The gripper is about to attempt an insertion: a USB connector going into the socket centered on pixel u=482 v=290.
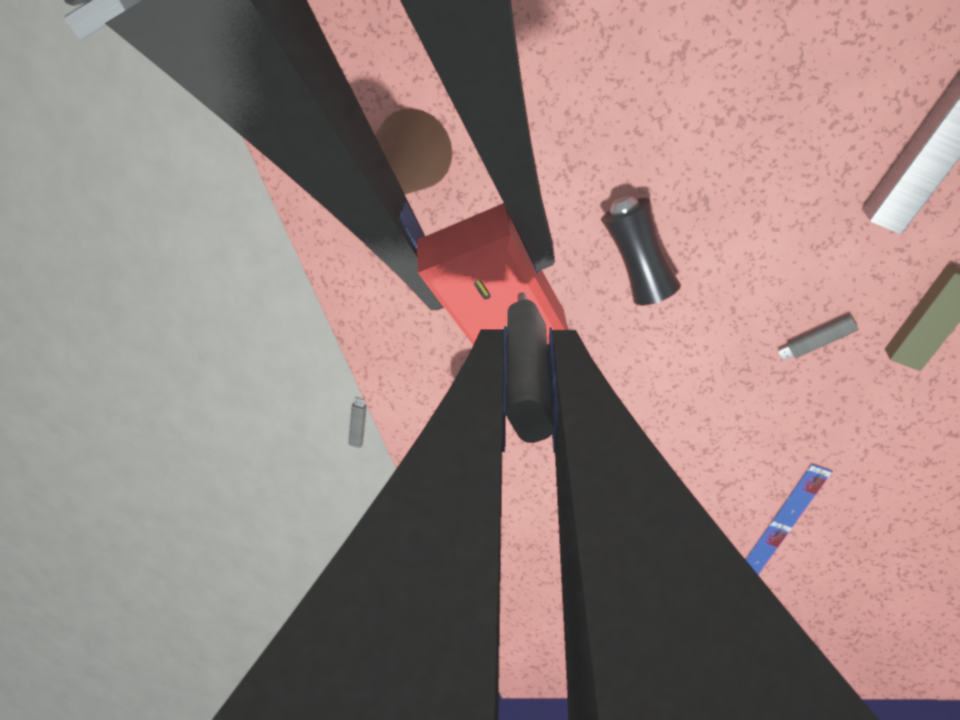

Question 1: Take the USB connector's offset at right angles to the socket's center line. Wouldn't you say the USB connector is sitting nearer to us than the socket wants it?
Yes

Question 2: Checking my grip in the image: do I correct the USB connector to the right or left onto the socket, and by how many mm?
Left, 11.2 mm

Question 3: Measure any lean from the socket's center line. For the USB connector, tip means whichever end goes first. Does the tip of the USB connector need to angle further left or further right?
Further left

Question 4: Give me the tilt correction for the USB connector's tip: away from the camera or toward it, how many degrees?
Toward the camera, 16°

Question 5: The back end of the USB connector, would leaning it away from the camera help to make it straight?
Yes

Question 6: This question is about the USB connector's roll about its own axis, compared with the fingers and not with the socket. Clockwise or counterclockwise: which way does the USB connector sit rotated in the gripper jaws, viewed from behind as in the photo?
Counterclockwise
